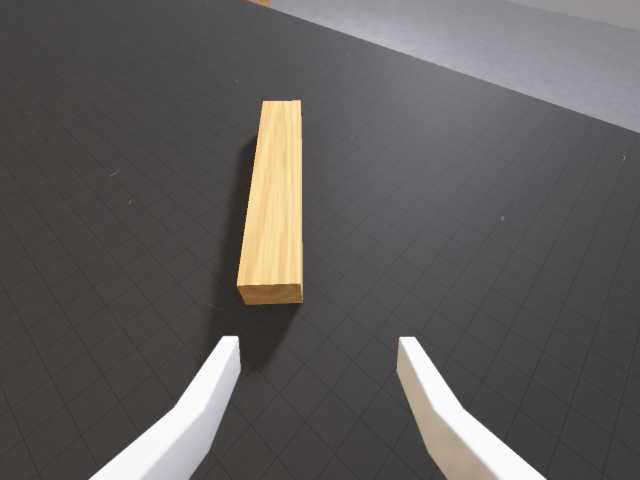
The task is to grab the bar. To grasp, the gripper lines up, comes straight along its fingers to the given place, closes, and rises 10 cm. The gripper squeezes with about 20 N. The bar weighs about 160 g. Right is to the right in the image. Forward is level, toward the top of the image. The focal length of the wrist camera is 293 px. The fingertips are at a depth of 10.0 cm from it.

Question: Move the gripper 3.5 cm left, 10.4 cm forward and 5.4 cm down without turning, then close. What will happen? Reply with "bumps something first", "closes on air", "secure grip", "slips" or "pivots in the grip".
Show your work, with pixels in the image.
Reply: Open fingertips: (231, 221) and (308, 221)
Their height above the table: 3.7 cm
Way in: clear.
Between the pads: nothing. They close 0.3 cm to the side of it.
Answer: closes on air

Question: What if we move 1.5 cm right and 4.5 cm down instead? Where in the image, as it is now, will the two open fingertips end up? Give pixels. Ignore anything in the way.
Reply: (291, 381) and (407, 381)

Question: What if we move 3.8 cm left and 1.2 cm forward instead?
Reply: (141, 320) and (289, 321)

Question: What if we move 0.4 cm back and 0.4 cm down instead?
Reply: (240, 369) and (396, 370)

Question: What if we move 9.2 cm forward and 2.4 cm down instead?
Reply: (273, 204) and (364, 205)
